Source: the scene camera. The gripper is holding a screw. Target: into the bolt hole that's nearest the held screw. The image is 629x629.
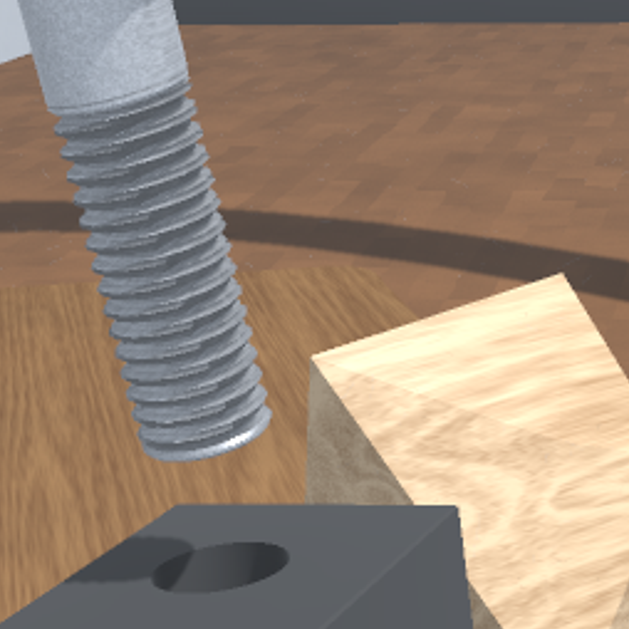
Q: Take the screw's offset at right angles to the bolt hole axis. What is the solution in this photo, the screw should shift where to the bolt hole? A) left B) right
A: A

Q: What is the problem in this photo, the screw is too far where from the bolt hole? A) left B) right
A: B

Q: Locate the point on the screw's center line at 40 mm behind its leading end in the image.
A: (118, 93)

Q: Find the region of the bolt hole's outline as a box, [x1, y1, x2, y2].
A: [150, 542, 289, 593]

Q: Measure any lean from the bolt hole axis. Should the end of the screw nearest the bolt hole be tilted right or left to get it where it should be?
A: left

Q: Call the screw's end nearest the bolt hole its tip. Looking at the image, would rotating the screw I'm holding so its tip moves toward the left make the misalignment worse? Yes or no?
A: No

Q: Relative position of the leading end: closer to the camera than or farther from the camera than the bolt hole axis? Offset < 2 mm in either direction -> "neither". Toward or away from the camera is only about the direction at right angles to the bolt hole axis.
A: neither

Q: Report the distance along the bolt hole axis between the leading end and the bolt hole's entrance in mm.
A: 16.2 mm

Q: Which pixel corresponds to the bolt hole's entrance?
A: (219, 566)

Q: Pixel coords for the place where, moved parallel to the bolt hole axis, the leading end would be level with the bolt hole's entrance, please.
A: (229, 564)

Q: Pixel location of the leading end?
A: (207, 435)

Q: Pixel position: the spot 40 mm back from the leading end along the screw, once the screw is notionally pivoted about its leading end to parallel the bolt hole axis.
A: (146, 82)

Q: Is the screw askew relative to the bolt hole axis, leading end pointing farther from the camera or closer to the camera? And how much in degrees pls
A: farther, 6°

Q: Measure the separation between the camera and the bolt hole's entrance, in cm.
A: 20.4 cm
